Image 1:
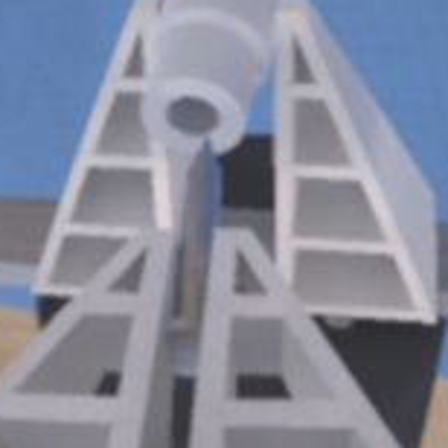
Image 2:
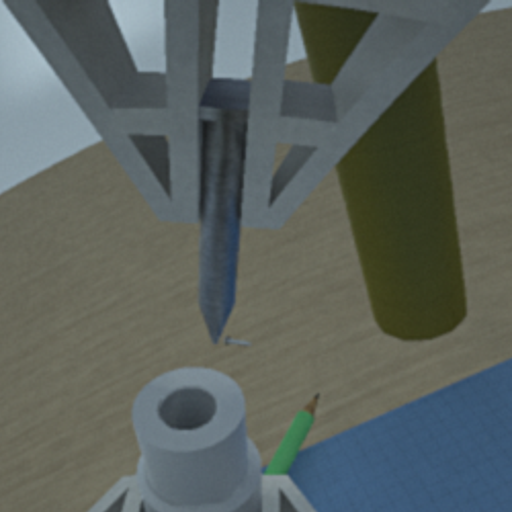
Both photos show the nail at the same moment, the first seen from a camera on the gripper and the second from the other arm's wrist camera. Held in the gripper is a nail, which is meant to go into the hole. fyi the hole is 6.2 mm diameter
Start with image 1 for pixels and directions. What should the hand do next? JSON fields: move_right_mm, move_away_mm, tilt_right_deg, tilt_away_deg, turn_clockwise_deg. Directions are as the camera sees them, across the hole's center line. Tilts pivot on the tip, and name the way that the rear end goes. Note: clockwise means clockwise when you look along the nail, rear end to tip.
{"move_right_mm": -2.2, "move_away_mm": 3.9, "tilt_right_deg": -6, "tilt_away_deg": 2, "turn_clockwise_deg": 0}
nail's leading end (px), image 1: [207, 138]
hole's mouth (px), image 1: [192, 118]
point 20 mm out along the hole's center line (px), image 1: [156, 255]
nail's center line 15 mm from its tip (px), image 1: [197, 249]
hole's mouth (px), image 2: [187, 406]
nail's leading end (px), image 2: [214, 342]
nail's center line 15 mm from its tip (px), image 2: [220, 216]
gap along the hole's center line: 6.3 mm
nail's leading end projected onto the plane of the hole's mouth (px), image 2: [219, 385]
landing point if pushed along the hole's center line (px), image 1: [217, 99]
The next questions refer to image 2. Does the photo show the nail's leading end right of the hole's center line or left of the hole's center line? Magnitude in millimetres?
3.7 mm right
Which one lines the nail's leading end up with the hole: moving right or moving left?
left
